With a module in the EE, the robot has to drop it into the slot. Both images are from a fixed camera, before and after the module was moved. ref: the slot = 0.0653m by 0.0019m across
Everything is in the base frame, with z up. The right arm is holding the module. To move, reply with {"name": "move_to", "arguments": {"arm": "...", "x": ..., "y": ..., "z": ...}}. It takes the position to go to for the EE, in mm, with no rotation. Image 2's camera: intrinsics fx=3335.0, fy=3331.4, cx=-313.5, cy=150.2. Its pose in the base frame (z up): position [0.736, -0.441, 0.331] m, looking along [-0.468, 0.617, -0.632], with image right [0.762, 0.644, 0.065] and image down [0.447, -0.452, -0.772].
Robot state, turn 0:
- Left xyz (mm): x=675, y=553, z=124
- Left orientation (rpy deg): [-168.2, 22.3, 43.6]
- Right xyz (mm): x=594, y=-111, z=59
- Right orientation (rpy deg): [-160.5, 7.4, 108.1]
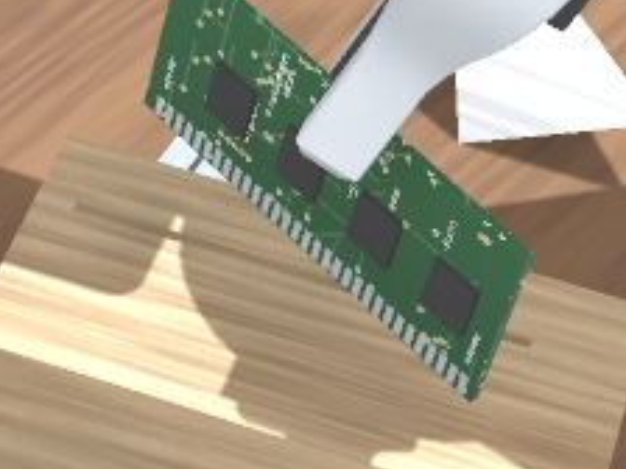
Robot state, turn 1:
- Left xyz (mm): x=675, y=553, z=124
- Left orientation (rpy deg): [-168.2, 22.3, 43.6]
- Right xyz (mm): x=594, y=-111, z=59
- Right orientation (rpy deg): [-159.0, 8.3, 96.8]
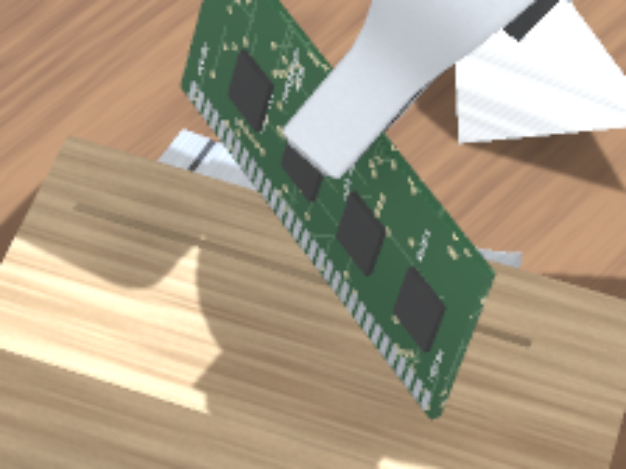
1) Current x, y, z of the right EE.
x=594, y=-111, z=59

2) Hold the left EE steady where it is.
{"name": "move_to", "arguments": {"arm": "left", "x": 675, "y": 553, "z": 124}}
